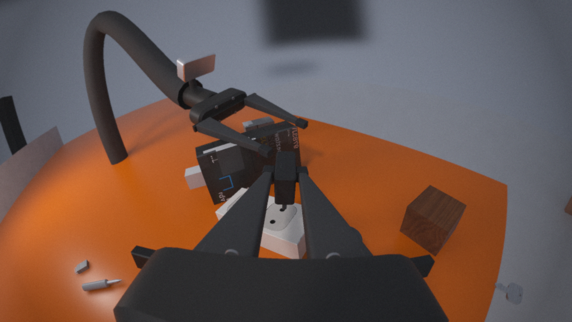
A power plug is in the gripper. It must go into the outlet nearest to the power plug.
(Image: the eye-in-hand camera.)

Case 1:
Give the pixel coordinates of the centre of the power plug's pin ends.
(284, 201)
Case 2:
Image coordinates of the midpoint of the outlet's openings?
(277, 215)
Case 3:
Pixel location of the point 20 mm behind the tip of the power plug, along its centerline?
(285, 185)
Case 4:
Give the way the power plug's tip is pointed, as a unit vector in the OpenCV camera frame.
[-0.03, 0.82, 0.57]
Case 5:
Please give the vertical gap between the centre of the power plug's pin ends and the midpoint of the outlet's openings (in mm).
17.7 mm
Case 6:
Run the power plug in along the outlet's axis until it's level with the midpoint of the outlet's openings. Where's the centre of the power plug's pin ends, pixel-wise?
(286, 214)
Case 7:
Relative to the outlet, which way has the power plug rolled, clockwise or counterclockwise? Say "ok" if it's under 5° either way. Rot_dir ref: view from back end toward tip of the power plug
Counterclockwise
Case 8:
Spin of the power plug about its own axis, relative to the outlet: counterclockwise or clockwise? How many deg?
Counterclockwise, 28.6°
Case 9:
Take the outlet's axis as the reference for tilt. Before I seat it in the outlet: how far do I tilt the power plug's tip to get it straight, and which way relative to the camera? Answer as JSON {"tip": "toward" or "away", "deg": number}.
{"tip": "toward", "deg": 6.2}
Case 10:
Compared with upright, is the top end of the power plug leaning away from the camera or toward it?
toward
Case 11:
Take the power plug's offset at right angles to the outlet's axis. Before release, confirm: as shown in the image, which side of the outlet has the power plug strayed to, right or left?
Right
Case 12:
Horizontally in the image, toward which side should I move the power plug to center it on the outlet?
The left.
